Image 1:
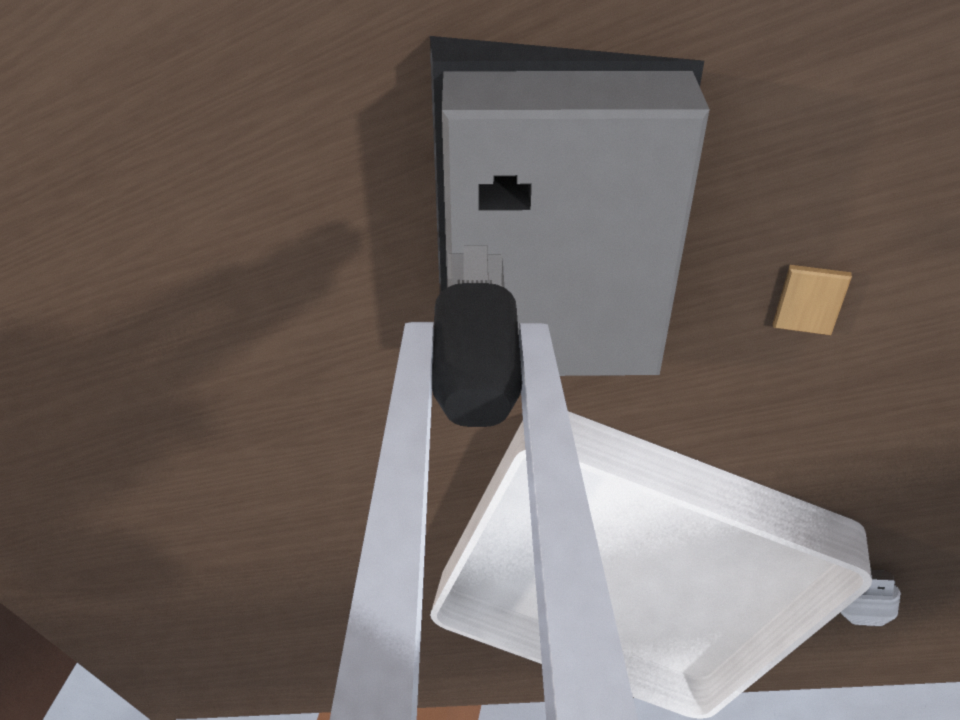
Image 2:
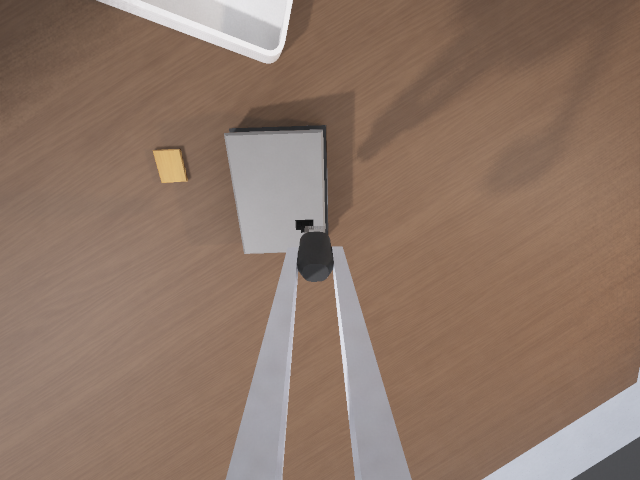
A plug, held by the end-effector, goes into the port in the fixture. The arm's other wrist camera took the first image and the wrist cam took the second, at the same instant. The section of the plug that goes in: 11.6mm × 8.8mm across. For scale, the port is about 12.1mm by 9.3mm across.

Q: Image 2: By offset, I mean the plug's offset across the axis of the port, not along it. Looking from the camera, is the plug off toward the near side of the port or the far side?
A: Near side
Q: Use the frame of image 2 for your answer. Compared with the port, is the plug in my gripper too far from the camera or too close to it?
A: It's too close to the camera.
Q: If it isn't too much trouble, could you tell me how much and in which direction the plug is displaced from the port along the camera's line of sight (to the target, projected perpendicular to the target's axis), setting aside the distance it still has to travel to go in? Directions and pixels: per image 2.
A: 4.5 mm toward the camera
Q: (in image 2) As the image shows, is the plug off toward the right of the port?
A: Yes
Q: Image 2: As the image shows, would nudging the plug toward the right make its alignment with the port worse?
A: Yes
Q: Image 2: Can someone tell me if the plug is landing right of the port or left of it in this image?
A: It's landing right of it.
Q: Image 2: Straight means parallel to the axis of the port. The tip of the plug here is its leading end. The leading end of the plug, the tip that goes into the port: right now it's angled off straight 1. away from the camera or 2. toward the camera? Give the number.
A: 2
